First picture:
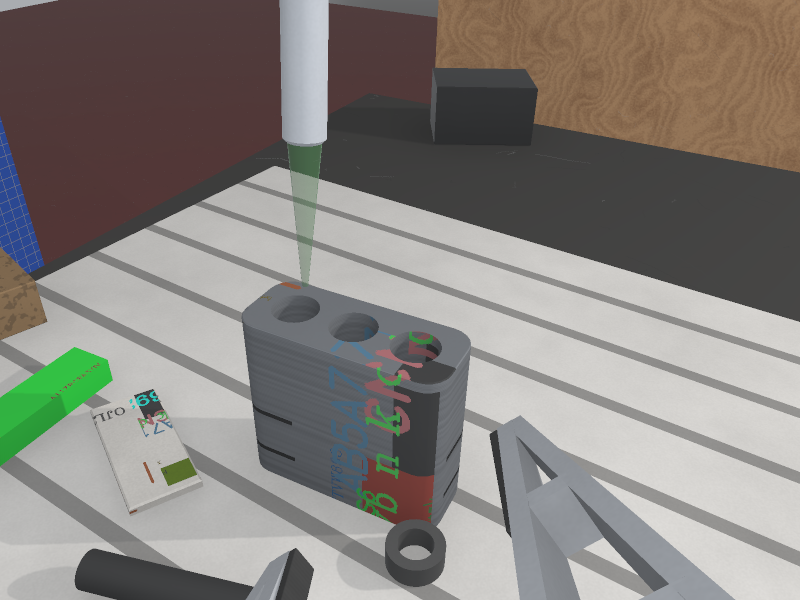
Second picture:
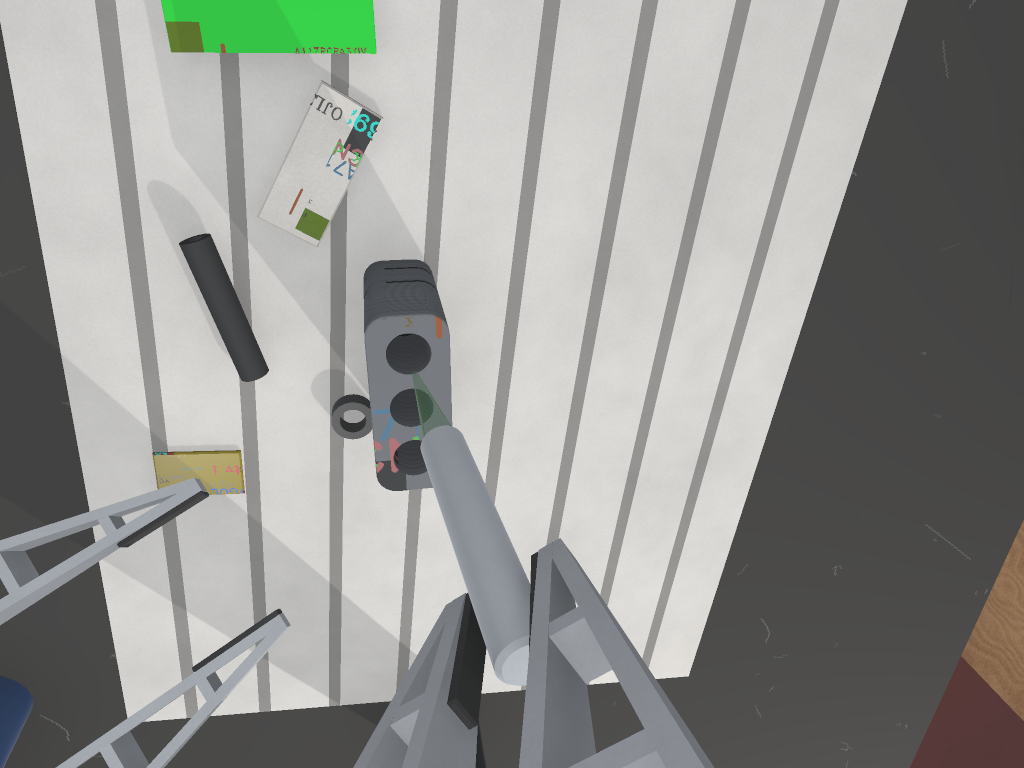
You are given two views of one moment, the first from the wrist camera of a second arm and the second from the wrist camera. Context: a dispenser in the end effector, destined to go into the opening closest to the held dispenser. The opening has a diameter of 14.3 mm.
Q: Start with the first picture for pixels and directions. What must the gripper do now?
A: Tilt the dispenser's back end 3° to the left and 5° toward the viewer, pivoting on its tip. Shift the dispenser 3.2 mm to the left. Then push it straight in.
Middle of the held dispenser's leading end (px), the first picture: (305, 285)
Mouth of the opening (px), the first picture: (295, 308)
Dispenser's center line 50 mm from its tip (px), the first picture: (304, 109)
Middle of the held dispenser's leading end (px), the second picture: (414, 373)
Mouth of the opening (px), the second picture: (408, 354)
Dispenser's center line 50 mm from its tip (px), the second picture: (448, 460)
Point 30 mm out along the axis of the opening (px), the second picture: (415, 398)
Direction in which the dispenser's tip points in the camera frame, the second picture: [-0.29, -0.44, 0.85]
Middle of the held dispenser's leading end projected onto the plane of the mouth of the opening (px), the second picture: (413, 362)
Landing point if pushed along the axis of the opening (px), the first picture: (306, 309)
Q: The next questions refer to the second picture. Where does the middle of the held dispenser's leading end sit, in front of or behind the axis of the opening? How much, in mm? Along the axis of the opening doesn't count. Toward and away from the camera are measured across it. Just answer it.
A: Behind, 3.1 mm
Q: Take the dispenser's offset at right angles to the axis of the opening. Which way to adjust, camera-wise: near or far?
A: Near.
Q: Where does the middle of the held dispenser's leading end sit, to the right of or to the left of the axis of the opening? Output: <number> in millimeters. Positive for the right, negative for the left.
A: 1.0
